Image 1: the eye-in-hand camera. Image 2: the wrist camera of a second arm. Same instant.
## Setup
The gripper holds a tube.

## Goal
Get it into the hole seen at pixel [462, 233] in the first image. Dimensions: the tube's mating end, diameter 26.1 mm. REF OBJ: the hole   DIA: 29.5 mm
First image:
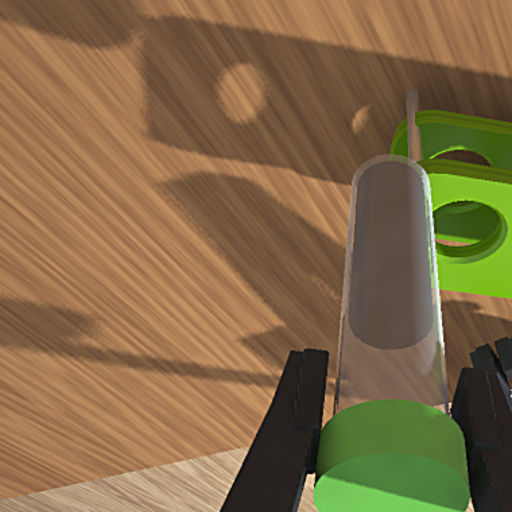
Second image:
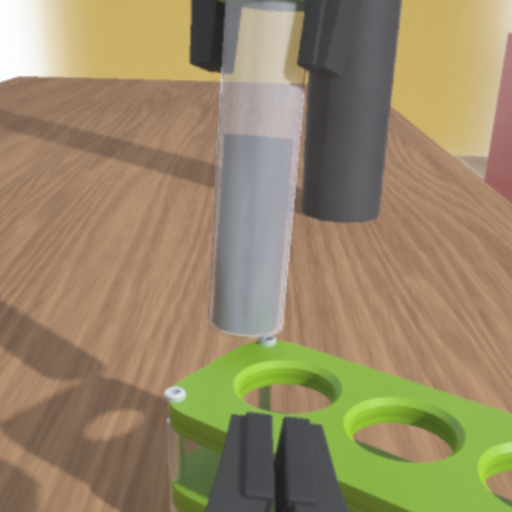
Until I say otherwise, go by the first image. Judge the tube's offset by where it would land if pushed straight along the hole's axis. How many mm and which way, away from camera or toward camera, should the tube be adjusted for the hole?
28 mm away from the camera.
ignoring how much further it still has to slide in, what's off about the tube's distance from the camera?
it's too close
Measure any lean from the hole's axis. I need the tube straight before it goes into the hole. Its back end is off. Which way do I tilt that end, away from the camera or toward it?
Away from the camera.
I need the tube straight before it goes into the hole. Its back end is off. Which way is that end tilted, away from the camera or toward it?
Toward the camera.
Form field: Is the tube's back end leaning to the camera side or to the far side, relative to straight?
The back end leans 9° to the camera side.
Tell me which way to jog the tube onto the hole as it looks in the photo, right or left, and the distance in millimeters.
Right, 24 millimeters
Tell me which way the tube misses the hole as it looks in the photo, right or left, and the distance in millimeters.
Left, 24 millimeters
